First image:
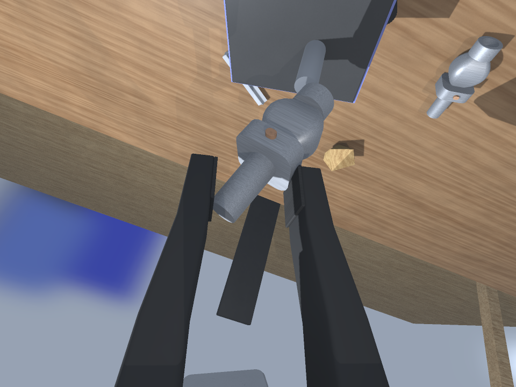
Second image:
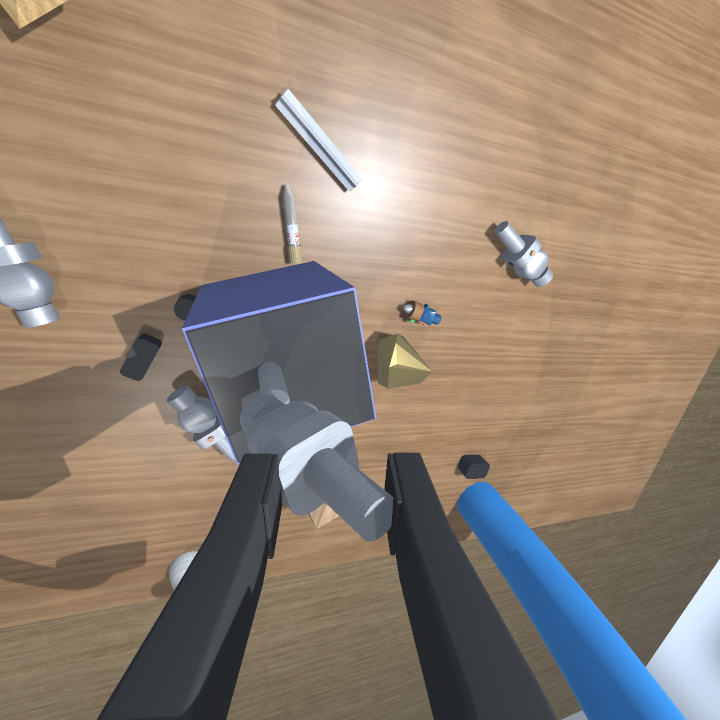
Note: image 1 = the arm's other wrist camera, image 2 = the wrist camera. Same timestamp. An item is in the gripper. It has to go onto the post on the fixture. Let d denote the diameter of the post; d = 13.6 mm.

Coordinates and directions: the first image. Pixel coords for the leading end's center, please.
(317, 99)

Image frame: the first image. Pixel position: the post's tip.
(305, 86)

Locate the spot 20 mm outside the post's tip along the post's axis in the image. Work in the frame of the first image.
(299, 110)

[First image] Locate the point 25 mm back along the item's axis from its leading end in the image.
(293, 127)

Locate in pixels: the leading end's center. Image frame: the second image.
(261, 415)

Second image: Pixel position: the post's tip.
(276, 401)

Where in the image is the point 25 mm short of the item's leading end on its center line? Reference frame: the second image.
(285, 436)

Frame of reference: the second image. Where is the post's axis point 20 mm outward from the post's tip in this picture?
(280, 422)

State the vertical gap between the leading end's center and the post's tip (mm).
9

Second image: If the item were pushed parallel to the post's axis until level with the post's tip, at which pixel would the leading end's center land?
(260, 406)

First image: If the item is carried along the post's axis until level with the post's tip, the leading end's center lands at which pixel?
(319, 89)

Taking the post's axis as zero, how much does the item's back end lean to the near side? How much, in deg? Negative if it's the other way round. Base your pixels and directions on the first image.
-2

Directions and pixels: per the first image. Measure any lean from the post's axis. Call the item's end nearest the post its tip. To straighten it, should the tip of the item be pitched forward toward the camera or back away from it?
The tip should be pitched back away from the camera.
